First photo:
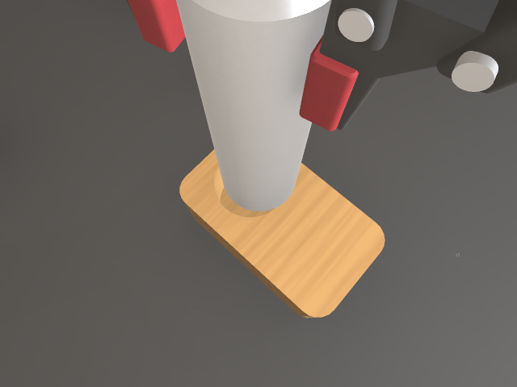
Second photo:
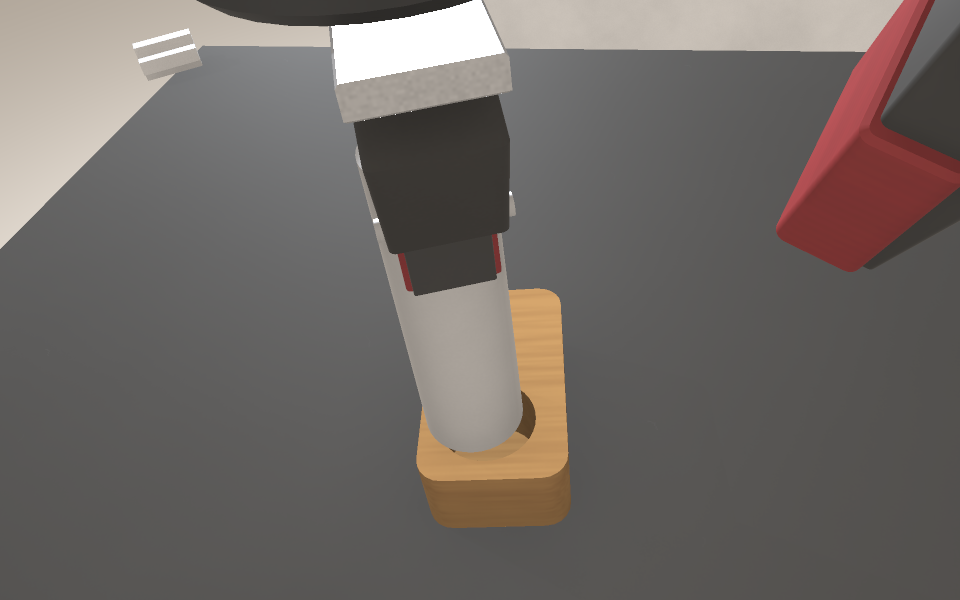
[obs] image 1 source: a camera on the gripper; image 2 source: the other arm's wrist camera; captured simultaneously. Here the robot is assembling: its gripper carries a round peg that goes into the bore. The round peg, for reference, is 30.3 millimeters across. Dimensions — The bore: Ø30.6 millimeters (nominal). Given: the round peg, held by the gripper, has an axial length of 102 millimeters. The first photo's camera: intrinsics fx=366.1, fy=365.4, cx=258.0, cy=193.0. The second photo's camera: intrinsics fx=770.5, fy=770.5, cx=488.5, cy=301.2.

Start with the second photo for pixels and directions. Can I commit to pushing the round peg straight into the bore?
No. Shift the round peg 3.4 mm right and 2.3 mm towards the camera. Then guide it straight in.
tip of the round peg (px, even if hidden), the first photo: (259, 178)
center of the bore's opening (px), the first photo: (250, 181)
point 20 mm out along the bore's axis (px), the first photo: (249, 162)
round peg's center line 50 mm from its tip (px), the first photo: (259, 114)
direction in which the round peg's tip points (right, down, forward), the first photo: [0.00, 0.33, 0.94]
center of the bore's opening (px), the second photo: (486, 419)
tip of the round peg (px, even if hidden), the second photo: (475, 415)
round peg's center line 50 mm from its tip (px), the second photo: (453, 302)
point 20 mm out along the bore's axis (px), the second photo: (479, 378)
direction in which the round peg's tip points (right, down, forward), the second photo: [0.11, 0.71, 0.70]
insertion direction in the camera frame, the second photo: [0.11, 0.71, 0.70]
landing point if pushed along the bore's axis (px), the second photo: (475, 415)
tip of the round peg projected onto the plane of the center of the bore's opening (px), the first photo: (259, 178)
